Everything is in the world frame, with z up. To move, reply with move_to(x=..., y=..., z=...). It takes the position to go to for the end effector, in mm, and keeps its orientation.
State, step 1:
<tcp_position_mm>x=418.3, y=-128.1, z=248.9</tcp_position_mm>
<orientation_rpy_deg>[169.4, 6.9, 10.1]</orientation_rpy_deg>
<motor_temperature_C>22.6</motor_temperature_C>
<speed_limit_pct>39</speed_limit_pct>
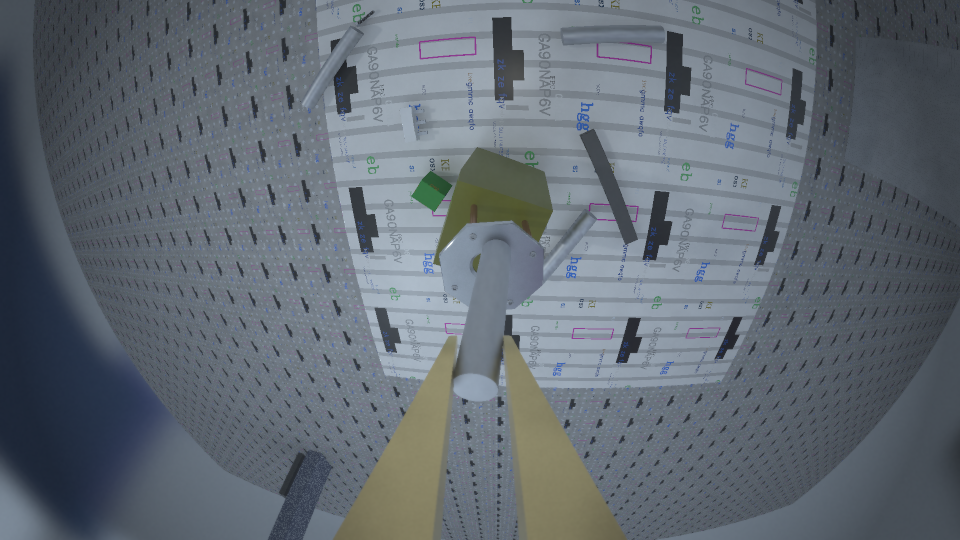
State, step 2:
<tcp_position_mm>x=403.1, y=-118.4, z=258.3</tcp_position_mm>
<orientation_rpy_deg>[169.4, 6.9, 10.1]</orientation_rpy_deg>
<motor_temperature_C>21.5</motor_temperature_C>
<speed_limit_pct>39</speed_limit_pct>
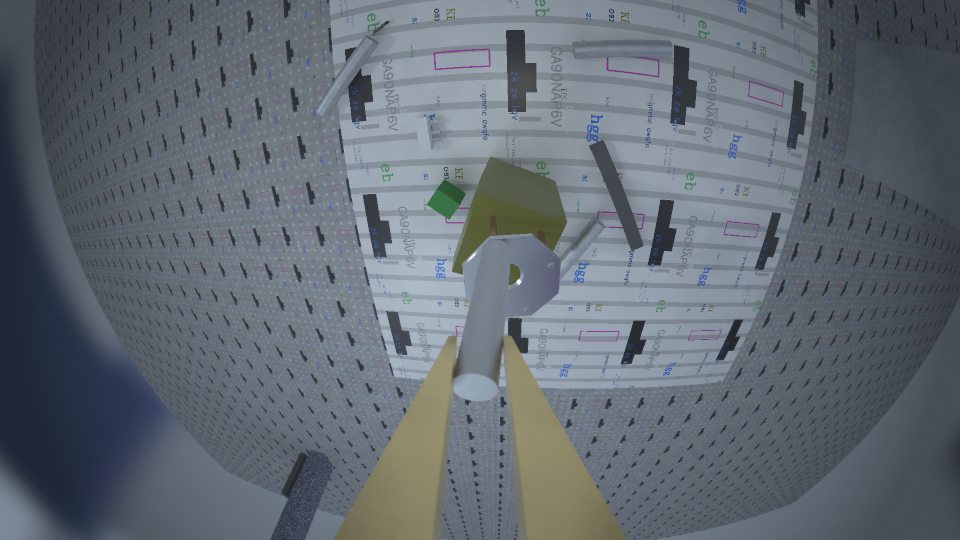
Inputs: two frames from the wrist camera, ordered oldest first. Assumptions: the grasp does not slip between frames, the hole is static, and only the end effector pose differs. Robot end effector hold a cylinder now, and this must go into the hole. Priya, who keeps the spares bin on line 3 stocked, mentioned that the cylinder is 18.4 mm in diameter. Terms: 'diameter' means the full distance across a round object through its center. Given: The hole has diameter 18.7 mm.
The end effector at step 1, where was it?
x=418.3, y=-128.1, z=248.9
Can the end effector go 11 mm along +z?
move_to(x=403.1, y=-118.4, z=269.3)
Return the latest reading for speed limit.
39%
